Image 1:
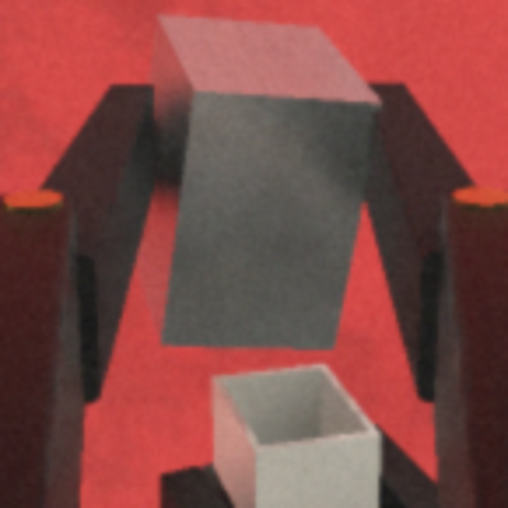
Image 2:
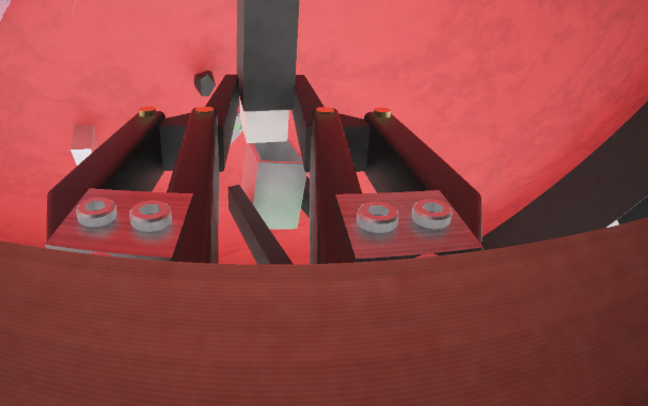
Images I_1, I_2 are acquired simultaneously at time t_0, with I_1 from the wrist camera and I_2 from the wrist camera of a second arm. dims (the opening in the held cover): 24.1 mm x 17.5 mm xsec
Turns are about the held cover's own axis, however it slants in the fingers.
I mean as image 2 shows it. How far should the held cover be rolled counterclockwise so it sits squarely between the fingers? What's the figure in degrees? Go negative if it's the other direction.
12
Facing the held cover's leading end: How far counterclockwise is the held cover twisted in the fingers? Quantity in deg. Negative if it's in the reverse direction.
-12
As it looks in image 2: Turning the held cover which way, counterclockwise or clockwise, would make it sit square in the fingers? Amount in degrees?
counterclockwise, 12°
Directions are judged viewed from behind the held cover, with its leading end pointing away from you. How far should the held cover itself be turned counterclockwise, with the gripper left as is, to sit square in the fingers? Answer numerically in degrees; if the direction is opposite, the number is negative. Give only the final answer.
-12
